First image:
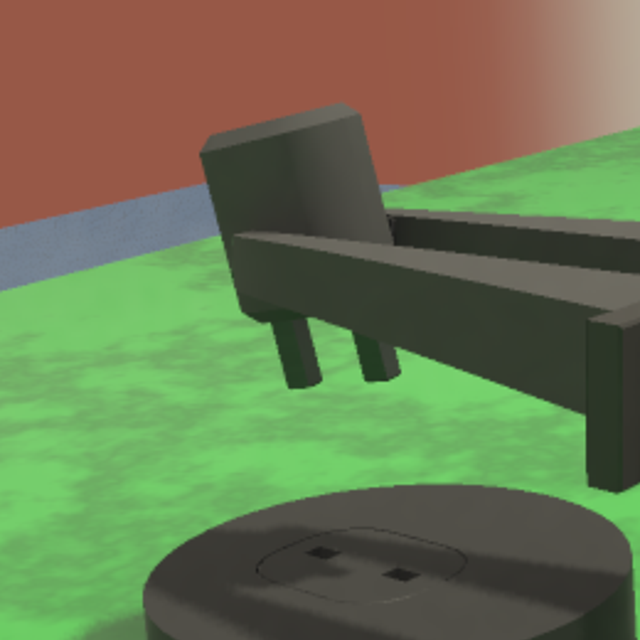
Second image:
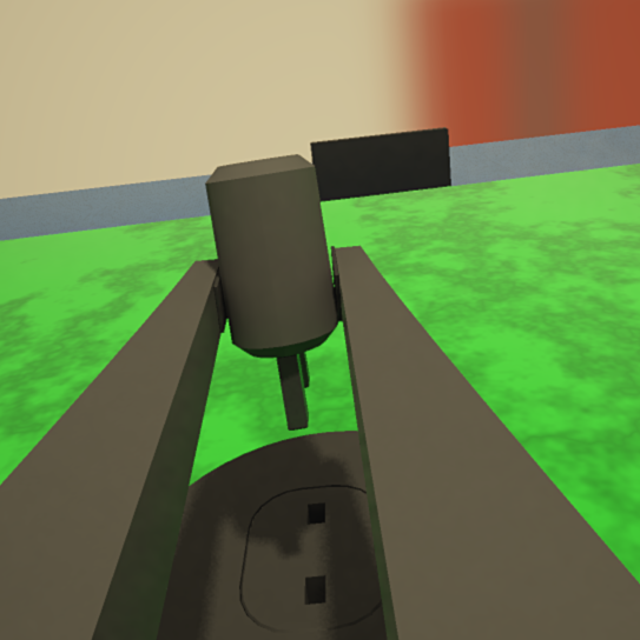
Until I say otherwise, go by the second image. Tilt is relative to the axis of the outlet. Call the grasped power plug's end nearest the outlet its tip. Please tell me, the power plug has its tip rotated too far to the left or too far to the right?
Too far to the right.
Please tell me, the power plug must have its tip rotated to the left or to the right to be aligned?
To the left.
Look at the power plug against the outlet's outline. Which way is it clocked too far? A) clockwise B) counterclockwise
B
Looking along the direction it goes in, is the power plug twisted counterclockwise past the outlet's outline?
Yes.
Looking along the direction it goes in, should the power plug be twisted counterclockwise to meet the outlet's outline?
No.
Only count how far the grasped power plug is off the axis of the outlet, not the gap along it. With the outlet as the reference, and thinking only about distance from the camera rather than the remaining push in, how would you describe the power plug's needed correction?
Closer to the camera
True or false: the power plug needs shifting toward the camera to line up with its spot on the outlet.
True
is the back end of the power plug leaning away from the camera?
yes
